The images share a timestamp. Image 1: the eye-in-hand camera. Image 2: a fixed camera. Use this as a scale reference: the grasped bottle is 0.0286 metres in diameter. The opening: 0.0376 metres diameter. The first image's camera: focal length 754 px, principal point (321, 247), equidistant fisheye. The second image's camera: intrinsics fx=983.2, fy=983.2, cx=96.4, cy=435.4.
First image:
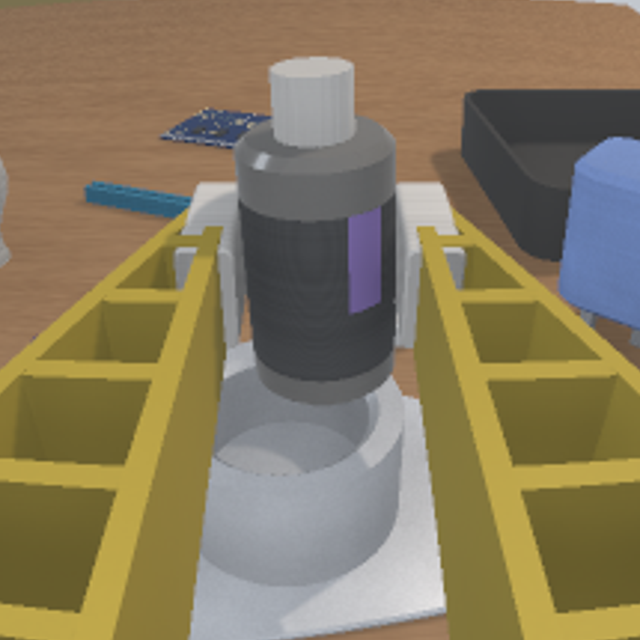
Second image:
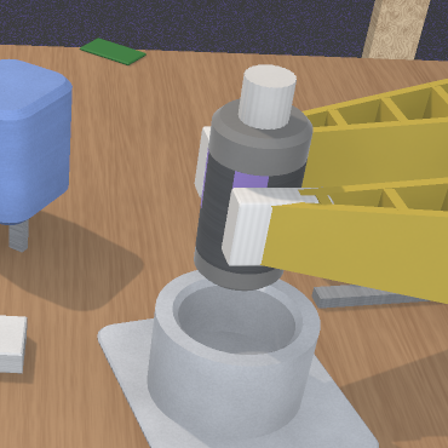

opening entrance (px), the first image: (283, 407)
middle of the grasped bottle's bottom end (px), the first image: (325, 368)
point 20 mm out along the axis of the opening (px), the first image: (278, 331)
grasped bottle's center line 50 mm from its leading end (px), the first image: (314, 137)
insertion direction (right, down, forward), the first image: [0.02, 0.88, 0.48]
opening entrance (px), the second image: (237, 313)
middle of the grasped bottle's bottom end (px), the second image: (238, 267)
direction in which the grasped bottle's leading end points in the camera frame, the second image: [-0.04, 0.71, 0.70]
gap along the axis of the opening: 11.1 mm
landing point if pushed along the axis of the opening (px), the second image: (232, 296)
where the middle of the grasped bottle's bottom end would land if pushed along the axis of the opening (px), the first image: (326, 408)
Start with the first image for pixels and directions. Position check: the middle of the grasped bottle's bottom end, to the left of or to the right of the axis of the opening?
right
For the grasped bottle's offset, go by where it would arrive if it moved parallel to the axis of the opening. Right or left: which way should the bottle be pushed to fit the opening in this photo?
It should be pushed to the left.
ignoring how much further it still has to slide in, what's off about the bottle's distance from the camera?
it's too close
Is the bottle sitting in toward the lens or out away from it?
in
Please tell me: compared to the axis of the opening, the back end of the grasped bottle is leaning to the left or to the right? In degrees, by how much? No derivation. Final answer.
left, 1 deg
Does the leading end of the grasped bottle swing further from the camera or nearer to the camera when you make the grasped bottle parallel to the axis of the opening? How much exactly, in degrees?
further, 1 deg
